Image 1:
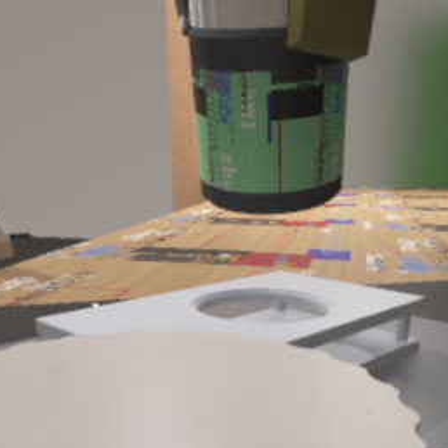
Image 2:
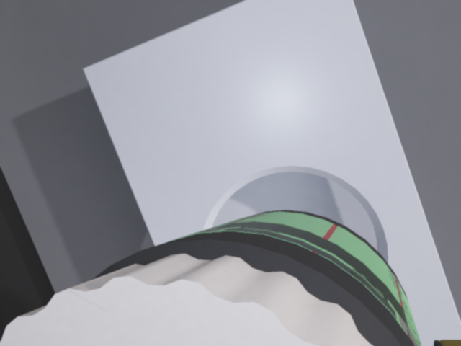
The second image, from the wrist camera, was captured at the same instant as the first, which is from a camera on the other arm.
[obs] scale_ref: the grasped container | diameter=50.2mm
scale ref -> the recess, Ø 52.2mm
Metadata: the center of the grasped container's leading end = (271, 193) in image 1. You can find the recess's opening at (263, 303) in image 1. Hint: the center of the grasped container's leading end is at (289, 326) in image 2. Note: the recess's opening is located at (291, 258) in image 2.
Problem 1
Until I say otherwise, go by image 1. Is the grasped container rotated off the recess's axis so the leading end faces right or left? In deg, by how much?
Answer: 3° right
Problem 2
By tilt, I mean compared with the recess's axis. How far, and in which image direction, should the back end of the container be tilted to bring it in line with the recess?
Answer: 3° to the right
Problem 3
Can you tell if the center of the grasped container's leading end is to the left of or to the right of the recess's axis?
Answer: Right
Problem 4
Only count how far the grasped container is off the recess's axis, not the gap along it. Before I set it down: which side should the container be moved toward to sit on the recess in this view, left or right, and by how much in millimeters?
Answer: Left, 1.6 millimeters
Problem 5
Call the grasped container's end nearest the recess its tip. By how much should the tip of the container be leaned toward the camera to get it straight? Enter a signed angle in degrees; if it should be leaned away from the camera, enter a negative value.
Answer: 14°
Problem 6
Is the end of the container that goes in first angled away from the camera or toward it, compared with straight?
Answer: away
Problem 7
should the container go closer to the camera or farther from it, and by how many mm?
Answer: farther from the camera, 0.6 mm
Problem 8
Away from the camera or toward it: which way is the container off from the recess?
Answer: toward
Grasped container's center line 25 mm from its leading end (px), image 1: (270, 116)
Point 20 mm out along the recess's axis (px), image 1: (265, 251)
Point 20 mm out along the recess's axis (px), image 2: (293, 284)
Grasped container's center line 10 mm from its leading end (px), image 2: (280, 342)
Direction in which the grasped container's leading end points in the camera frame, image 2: [0.29, 0.01, 0.96]
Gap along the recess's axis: 40.7 mm
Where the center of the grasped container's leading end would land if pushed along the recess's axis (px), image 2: (287, 261)
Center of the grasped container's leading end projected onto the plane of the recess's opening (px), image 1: (267, 304)
